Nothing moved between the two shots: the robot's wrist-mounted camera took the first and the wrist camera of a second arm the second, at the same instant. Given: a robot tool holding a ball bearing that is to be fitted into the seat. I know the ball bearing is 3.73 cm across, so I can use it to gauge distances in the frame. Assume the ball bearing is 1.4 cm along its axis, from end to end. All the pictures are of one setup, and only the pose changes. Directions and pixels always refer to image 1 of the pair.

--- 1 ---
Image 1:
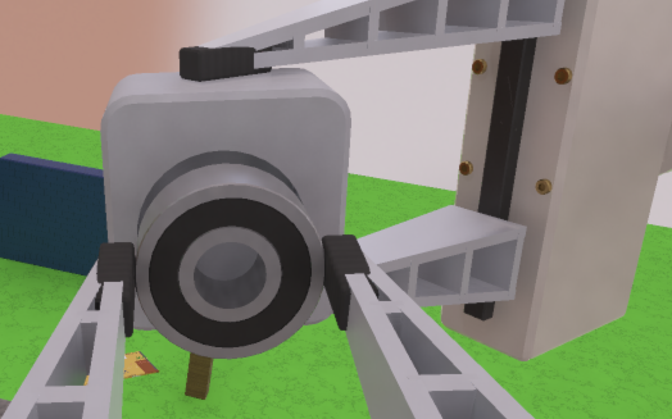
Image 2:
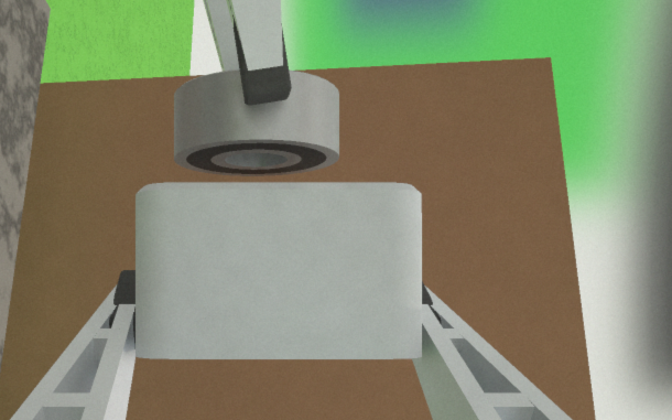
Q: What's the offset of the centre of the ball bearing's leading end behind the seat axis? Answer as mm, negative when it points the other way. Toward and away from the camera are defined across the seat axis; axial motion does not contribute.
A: -0.1
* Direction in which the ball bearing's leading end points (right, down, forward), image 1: [0.00, -0.41, 0.91]

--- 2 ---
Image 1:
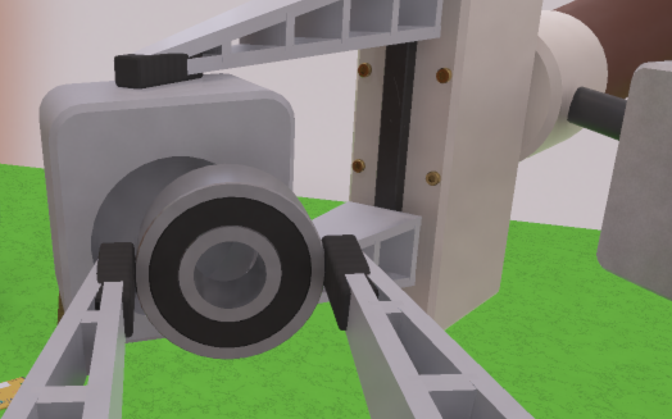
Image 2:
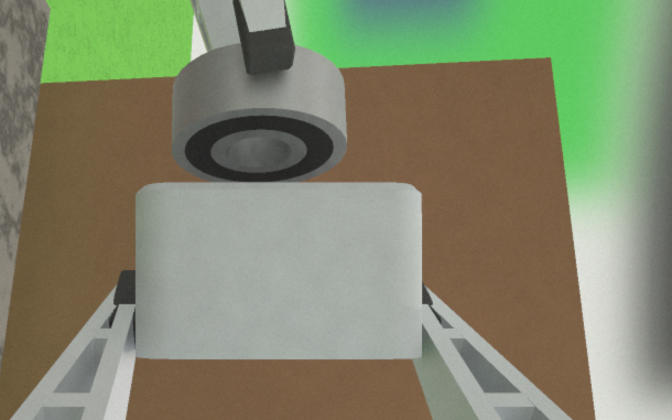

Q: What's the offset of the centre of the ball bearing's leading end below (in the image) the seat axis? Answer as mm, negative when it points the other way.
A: -0.6
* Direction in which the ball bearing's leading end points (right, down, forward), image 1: [0.00, -0.40, 0.92]
